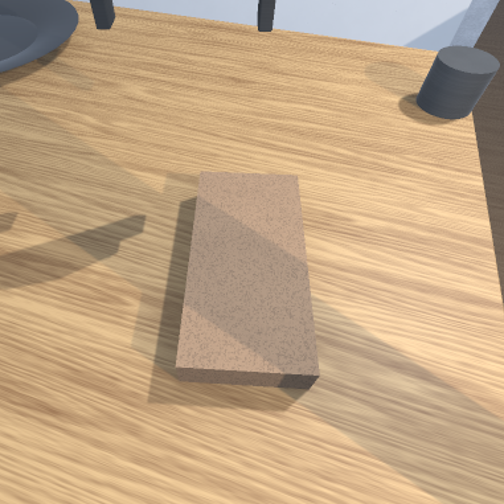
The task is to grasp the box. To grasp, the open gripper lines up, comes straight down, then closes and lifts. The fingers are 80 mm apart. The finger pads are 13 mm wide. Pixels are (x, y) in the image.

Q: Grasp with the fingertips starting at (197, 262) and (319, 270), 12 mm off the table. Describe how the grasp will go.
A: A finger hits the box on the way in.
